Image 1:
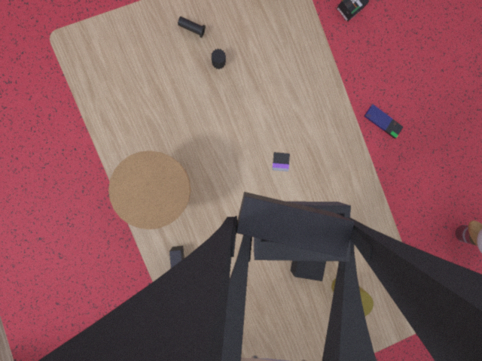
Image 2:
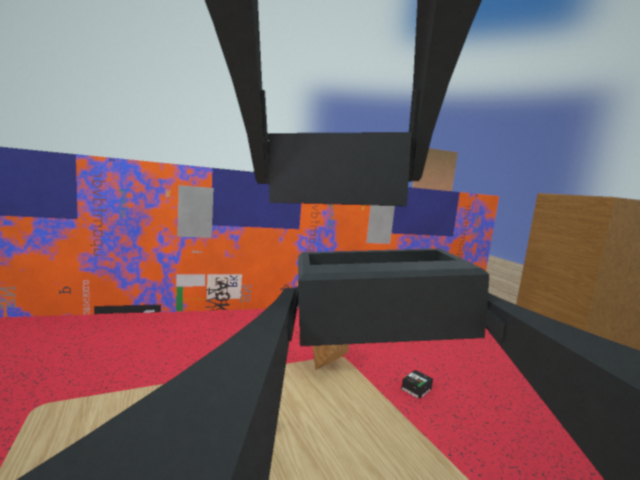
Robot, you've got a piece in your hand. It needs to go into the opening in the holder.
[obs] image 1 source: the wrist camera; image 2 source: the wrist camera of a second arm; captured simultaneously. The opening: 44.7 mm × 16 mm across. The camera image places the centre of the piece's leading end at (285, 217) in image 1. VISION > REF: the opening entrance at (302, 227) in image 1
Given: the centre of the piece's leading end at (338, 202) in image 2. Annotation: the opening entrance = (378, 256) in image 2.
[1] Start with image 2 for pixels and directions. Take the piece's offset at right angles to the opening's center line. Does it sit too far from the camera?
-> Yes.

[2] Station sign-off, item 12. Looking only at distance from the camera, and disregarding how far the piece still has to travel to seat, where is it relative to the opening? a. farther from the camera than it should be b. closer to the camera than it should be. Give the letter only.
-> a

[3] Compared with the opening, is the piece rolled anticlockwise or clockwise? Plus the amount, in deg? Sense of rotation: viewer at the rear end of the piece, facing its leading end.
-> clockwise, 13 degrees

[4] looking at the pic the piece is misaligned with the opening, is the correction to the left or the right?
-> to the right

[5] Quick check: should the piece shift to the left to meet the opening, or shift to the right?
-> It should shift to the right.

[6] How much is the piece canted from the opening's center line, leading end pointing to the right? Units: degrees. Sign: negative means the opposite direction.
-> -2

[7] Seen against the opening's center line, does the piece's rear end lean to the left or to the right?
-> right

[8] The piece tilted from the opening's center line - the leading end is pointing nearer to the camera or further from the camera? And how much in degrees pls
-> 0 degrees

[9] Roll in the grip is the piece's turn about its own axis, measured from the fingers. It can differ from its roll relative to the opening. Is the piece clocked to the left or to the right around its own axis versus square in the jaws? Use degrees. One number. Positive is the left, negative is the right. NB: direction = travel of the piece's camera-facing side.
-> 13
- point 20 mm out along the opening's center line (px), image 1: (312, 237)
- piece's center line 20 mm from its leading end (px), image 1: (294, 226)
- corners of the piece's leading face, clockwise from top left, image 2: (269, 202), (281, 200), (403, 203), (406, 206)
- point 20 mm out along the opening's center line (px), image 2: (379, 193)
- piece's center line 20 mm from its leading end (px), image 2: (339, 141)
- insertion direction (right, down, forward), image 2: [0.02, 0.98, 0.17]
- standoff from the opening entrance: 17 mm
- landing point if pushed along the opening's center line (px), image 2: (338, 252)
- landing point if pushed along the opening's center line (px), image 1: (280, 211)

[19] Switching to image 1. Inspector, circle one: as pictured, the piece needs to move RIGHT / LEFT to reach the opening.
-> Right

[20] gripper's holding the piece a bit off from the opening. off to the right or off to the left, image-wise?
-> to the left
